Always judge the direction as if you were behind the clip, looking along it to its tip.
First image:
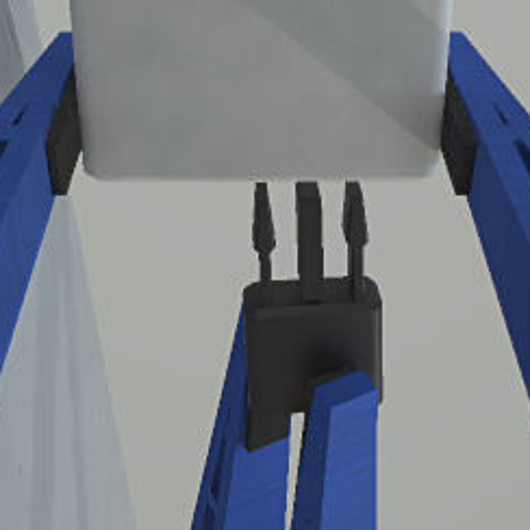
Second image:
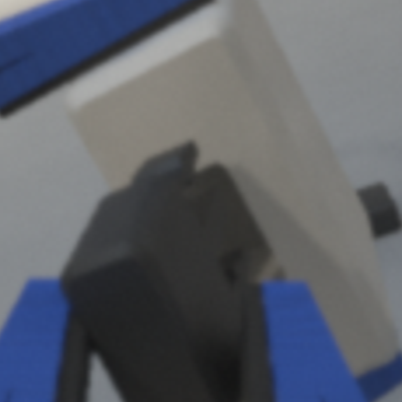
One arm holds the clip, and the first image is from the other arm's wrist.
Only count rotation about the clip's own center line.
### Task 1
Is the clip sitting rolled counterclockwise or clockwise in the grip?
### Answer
counterclockwise
